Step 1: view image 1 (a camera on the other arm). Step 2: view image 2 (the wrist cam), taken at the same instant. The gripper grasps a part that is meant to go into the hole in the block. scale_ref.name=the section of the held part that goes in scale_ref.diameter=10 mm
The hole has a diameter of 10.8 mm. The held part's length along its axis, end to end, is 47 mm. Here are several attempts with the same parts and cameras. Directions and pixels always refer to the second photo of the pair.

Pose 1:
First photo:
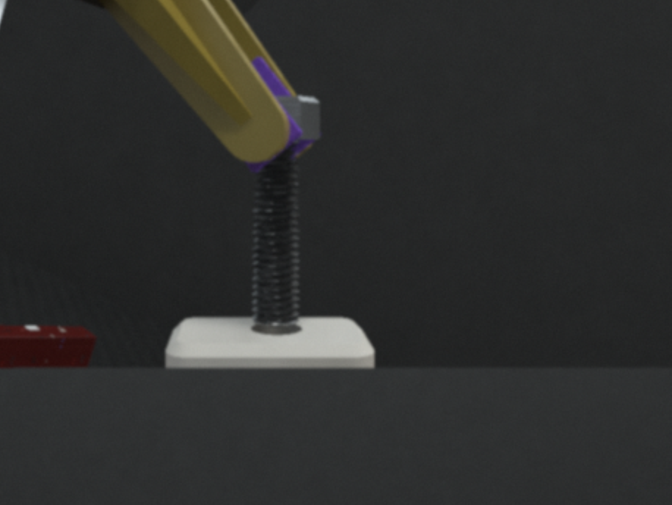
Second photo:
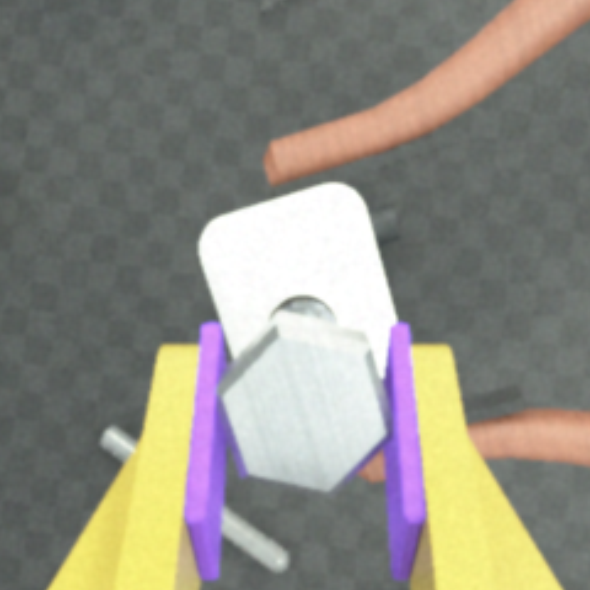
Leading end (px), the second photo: (305, 332)
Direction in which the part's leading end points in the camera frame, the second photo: [0.00, -0.27, 0.96]

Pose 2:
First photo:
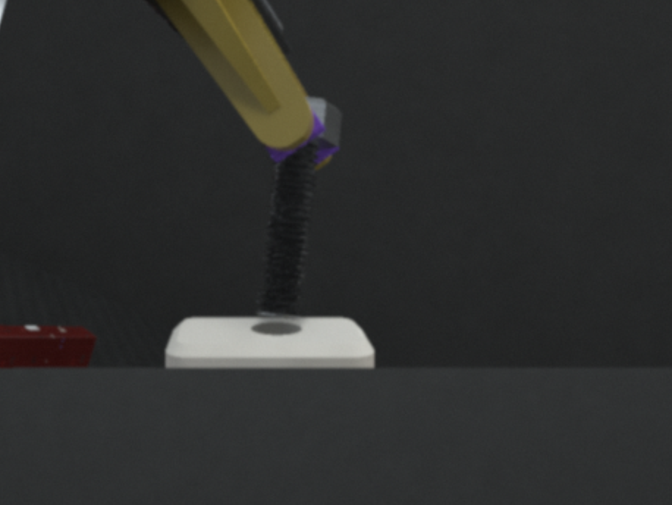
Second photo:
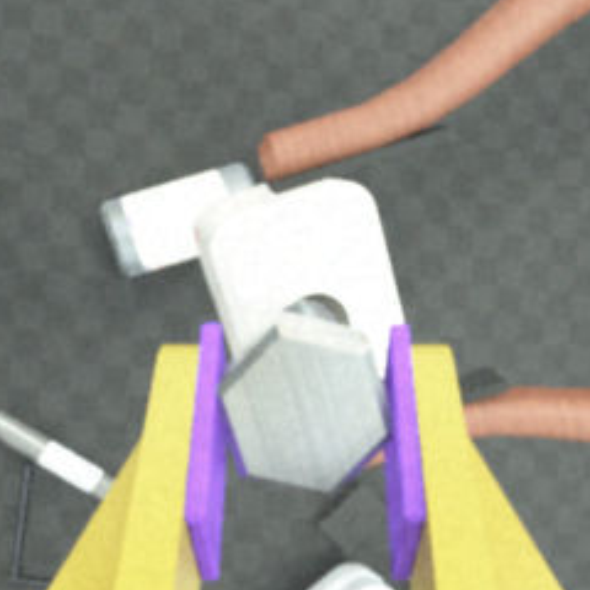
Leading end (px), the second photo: (305, 332)
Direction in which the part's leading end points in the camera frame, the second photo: [0.00, -0.27, 0.96]
